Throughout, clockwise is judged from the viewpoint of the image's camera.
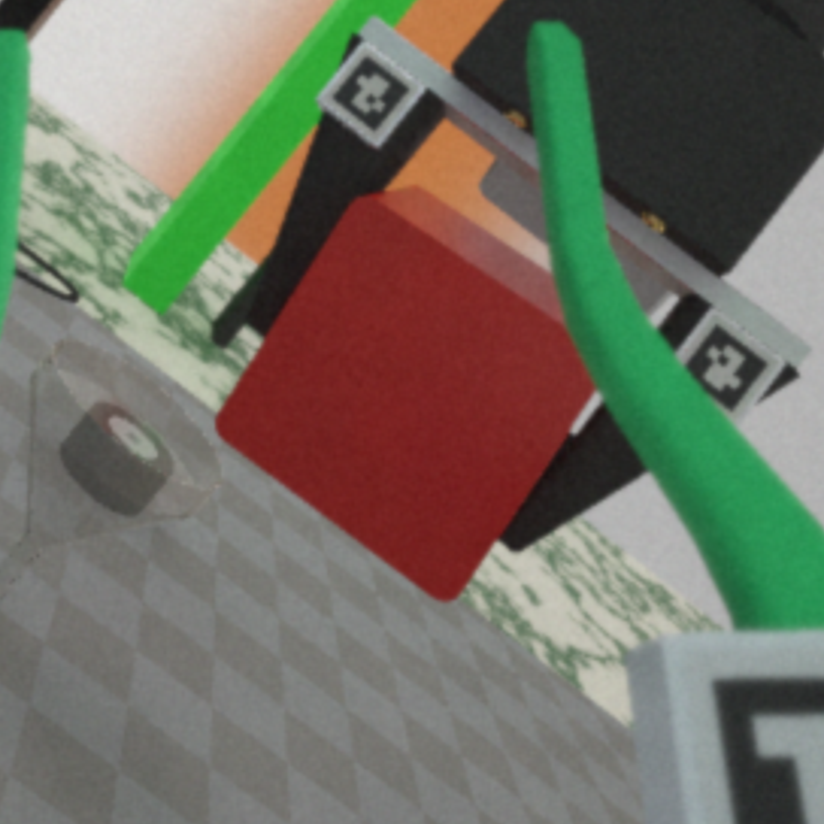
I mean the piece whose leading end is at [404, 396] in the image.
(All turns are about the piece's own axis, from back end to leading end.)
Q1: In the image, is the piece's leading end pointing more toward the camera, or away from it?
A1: toward

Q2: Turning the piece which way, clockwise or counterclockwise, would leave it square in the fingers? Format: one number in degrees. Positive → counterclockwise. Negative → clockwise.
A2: -4.7
